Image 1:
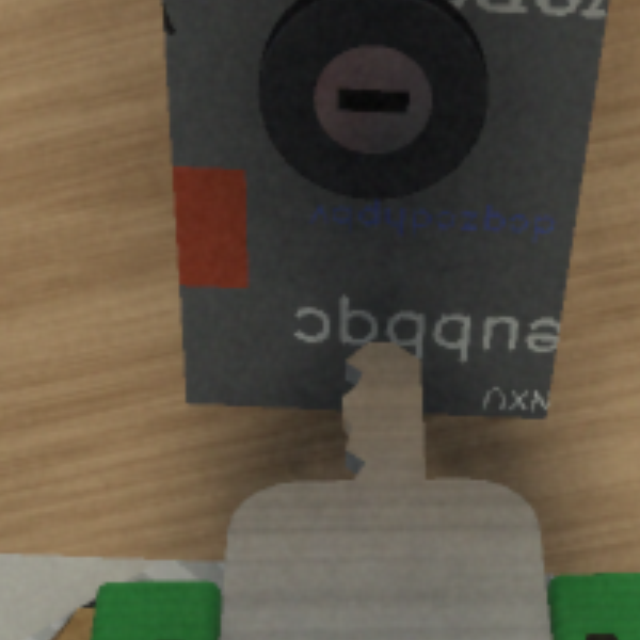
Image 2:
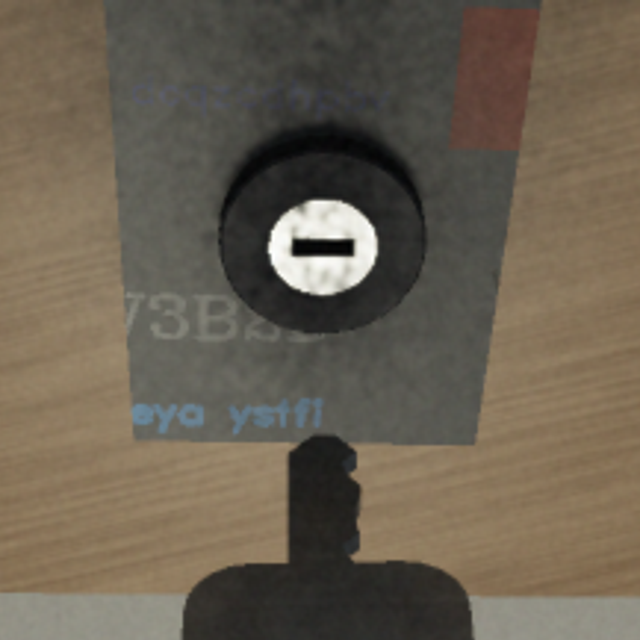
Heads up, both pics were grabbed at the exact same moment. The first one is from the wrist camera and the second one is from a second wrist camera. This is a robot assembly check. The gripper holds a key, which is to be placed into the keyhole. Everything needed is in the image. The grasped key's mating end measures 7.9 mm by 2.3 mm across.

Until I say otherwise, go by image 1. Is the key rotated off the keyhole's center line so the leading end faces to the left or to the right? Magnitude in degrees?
1 degree left

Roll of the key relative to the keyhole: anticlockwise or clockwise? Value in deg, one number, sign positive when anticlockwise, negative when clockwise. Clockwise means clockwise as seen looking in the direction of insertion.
3

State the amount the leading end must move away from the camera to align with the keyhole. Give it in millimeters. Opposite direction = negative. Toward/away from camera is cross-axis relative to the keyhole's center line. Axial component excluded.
-3
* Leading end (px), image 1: [380, 351]
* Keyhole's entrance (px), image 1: [373, 101]
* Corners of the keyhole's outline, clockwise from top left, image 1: [337, 87], [409, 91], [408, 113], [337, 110]
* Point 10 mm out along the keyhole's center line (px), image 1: [371, 146]
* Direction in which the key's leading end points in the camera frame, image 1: [-0.03, -0.75, 0.66]
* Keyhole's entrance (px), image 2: [323, 248]
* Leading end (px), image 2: [324, 443]
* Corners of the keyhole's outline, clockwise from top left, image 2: [291, 237], [356, 239], [354, 258], [290, 257]
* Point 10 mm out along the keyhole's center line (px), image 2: [325, 291]
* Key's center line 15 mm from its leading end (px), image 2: [325, 534]
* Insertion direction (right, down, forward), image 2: [-0.05, -0.76, 0.65]
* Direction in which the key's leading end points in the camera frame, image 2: [-0.03, -0.75, 0.66]
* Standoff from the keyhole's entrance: 44 mm
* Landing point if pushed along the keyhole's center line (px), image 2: [312, 227]
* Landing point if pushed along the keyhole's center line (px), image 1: [385, 124]
